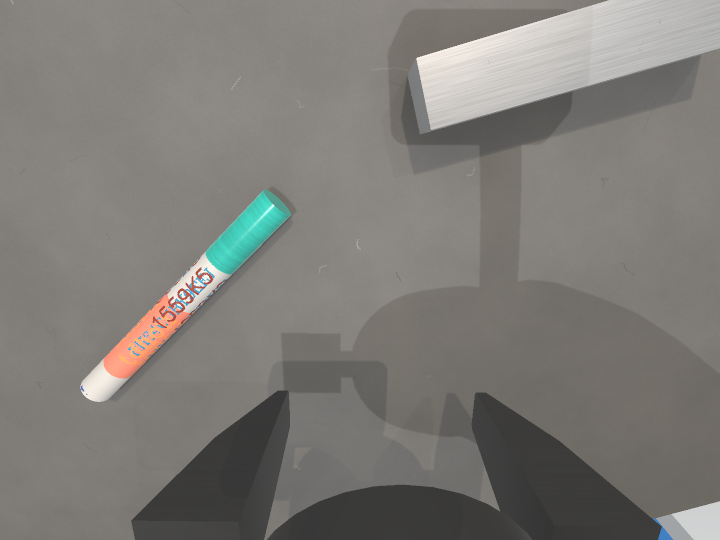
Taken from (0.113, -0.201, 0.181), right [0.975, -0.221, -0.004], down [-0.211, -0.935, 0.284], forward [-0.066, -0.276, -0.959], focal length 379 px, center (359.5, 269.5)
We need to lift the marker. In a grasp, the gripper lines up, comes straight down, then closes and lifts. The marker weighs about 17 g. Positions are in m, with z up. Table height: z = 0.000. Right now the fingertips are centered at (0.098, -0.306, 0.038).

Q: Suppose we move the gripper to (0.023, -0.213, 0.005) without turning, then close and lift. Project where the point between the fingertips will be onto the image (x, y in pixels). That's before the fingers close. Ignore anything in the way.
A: (179, 227)

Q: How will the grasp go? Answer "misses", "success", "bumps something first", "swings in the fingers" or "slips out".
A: bumps something first

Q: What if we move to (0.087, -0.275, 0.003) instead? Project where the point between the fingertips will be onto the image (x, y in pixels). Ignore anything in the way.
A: (344, 316)

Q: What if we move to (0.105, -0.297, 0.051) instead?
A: (394, 406)
